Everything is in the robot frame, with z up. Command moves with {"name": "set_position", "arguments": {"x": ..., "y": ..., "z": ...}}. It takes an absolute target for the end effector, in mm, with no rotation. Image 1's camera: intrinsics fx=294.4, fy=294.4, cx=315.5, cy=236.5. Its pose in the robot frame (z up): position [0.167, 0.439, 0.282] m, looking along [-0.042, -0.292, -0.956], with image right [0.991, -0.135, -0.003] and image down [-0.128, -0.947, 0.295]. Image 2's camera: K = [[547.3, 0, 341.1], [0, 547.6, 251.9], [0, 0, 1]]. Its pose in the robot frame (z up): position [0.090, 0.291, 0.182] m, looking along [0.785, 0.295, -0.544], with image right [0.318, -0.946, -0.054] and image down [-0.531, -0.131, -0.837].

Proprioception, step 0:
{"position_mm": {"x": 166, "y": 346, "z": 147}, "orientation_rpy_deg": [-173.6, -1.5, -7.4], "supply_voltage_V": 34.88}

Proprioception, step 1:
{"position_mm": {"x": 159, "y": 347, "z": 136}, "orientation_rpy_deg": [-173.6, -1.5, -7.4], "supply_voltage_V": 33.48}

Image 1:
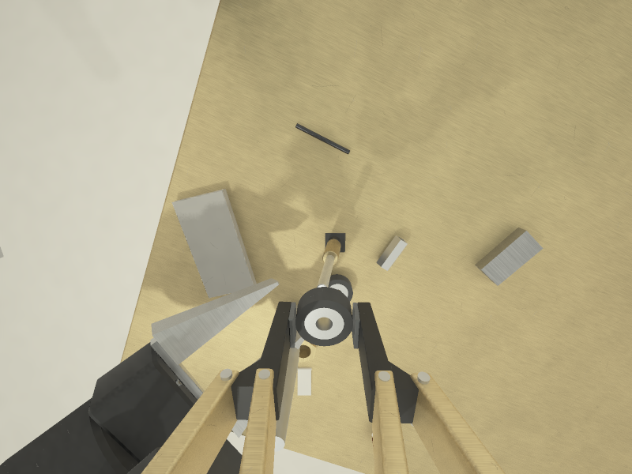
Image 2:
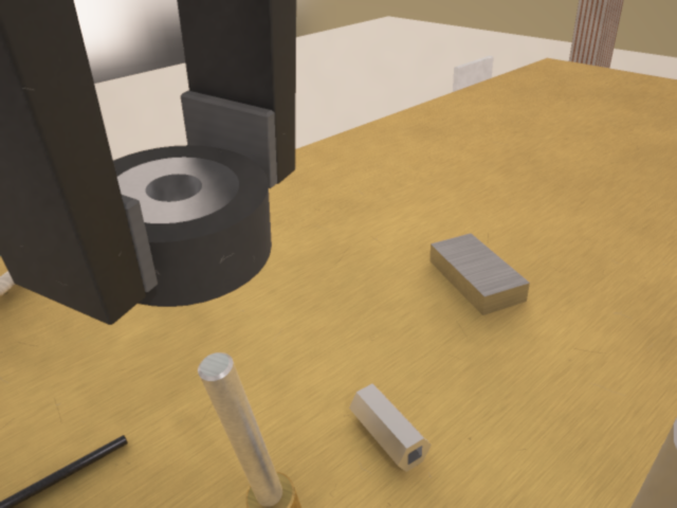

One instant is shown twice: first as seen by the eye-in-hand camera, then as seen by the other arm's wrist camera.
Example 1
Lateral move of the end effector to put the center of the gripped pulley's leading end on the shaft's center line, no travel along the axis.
{"name": "set_position", "arguments": {"x": 154, "y": 346, "z": 135}}
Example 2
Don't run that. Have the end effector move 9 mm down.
{"name": "set_position", "arguments": {"x": 159, "y": 347, "z": 127}}
